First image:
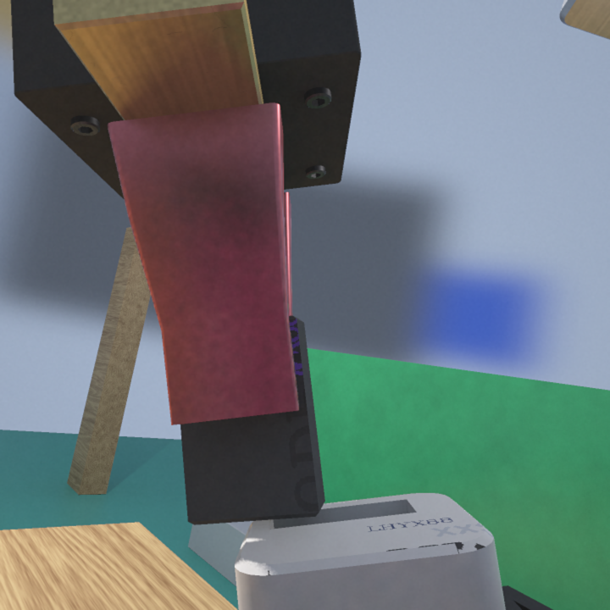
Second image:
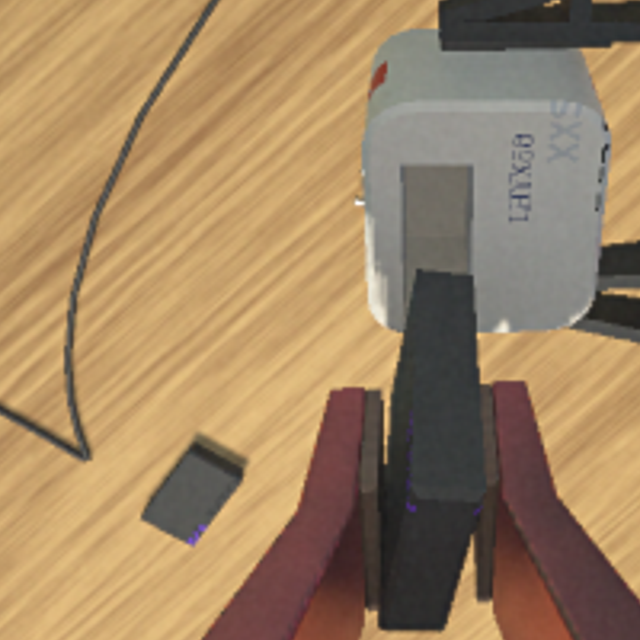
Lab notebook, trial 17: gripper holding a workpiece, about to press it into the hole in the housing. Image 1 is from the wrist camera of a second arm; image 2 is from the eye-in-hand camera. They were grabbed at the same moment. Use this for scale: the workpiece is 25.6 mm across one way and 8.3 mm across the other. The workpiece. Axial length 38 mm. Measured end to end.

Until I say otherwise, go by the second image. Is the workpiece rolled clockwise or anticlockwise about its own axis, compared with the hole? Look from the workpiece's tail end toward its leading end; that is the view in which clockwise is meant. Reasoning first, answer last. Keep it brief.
Across its leading end, its midline runs from (408, 332) to (451, 336)
Matched to the hole, that would run from (408, 334) to (451, 333)
So it's rolled about 10° clockwise
=> Clockwise
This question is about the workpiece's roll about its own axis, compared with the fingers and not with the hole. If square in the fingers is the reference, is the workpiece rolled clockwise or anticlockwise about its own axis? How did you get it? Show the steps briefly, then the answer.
Across its leading end, its midline runs from (408, 332) to (451, 336)
Square in the fingers, that would run from (408, 334) to (451, 333)
So it's rolled about 10° clockwise
=> Clockwise
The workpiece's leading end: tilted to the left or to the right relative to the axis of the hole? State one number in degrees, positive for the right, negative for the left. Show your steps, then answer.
Leading end at (430, 334)
30 mm back along its center line: (429, 510)
If it were straight, that would be at (430, 510)
The difference has a component of 1.1 px to the left
At about 8.33 px/mm, that's 1.1 / 8.33 = 0.1 mm
Its tail end leans asin(0.1 / 30) = 0° that way
=> 0
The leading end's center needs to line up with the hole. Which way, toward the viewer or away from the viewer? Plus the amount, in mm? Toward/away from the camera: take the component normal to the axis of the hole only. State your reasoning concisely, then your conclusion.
The second image: leading end at (430, 334), hole at (437, 244)
The first image: leading end at (258, 516), hole at (341, 513)
Let g be the gap along the axis, d the offset away from the second image's camera, and s the offset to the right in the second image
s ≈ -1.1 mm
In the second image it looks 13.3 mm out along the axis: 0.62 g + 0.79 d + 0.01 s = 13.3
In the first image it looks 1.2 mm out along the axis: 0.97 g - 0.01 d - 0.25 s = 1.2
Solving: g = 1.1 mm, d = 16.0 mm
=> 16.0 mm toward
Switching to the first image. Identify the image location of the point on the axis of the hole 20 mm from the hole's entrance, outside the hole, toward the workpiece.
(328, 408)
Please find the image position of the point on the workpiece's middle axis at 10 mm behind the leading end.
(253, 463)
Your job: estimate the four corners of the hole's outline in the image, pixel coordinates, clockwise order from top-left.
(272, 514), (406, 499), (416, 512), (268, 529)
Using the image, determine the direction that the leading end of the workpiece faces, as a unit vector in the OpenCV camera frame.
[0.12, 0.98, -0.15]
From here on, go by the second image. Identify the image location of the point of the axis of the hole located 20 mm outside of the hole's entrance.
(438, 345)
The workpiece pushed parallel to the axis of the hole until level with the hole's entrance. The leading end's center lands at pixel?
(430, 329)
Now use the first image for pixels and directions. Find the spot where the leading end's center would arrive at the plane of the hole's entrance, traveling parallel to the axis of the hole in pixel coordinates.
(258, 521)
